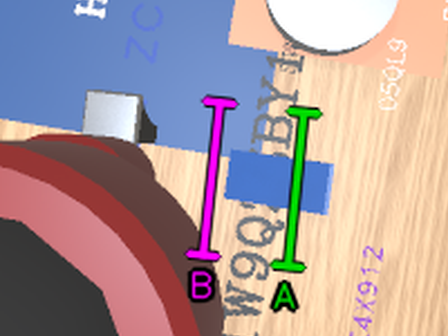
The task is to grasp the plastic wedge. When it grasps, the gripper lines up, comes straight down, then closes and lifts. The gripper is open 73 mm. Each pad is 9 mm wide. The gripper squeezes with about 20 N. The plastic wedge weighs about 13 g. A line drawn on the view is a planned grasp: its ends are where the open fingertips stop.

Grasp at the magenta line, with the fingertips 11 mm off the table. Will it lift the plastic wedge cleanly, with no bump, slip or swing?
No.
